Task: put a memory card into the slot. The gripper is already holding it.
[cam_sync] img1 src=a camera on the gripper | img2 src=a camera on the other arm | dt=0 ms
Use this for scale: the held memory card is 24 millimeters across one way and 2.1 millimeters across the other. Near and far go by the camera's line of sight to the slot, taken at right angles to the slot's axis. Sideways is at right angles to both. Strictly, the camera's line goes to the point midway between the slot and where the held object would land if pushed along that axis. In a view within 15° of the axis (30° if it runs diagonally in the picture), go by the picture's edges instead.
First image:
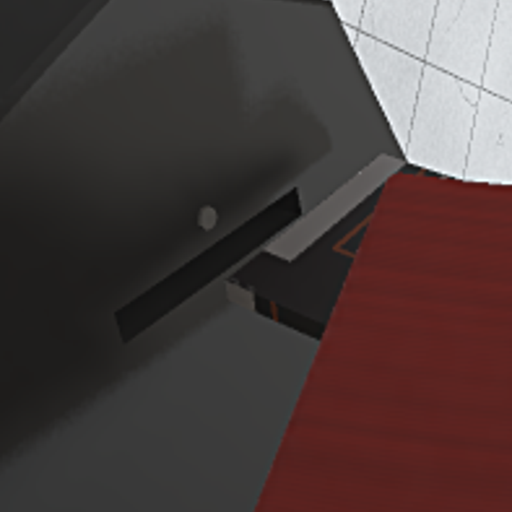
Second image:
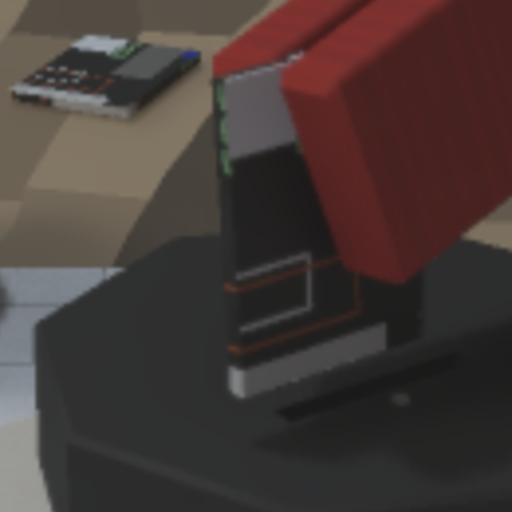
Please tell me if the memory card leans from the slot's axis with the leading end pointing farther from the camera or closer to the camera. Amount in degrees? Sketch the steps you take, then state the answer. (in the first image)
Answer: Leading end at (308, 221)
10 mm back along its center line: (403, 257)
If it were straight, that would be at (401, 243)
The difference has a component of 5.7 px farther from the camera
At about 6.19 px/mm, that's 5.7 / 6.19 = 0.9 mm
Its rear end leans asin(0.9 / 10) = 5° that way, so its leading end points closer to the camera
=> 5° closer

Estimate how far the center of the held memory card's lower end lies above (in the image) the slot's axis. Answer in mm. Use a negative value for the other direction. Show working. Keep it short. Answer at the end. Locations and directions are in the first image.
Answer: Leading end at (308, 221), slot at (215, 260)
Gap along the axis ≈ 5.1 mm
Pushed straight in, it lands at (265, 210)
Its miss has a component of 62.2 px up in the image
Scale that way ≈ 10.84 px/mm
Offset = 62.2 / 10.84 = 5.7 mm
=> 5.7

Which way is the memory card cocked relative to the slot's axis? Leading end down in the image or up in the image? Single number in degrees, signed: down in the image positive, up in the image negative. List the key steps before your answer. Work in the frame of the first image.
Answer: Leading end at (308, 221)
10 mm back along its center line: (403, 257)
If it were straight, that would be at (401, 243)
The difference has a component of 12.9 px down in the image
At about 11.4 px/mm, that's 12.9 / 11.4 = 1.1 mm
Its rear end leans asin(1.1 / 10) = 6° that way, so its leading end points up in the image
=> -6

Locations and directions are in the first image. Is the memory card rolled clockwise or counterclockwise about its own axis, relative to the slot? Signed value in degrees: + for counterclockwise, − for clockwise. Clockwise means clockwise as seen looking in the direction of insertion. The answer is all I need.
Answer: 2

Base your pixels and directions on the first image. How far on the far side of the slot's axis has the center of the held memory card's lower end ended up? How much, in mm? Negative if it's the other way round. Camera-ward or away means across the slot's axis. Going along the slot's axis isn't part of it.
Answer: 5.1
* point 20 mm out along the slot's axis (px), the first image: (404, 314)
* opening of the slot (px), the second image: (375, 386)
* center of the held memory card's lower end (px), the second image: (329, 366)
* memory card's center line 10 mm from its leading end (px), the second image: (325, 273)
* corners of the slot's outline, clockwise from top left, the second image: (272, 410), (456, 351), (474, 362), (289, 422)
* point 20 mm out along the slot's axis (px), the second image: (388, 210)
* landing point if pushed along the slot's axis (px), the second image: (326, 409)

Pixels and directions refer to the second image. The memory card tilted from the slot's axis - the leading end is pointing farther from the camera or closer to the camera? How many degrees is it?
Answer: 6° closer

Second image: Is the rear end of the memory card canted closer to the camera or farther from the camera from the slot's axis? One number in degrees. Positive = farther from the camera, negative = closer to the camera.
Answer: 6
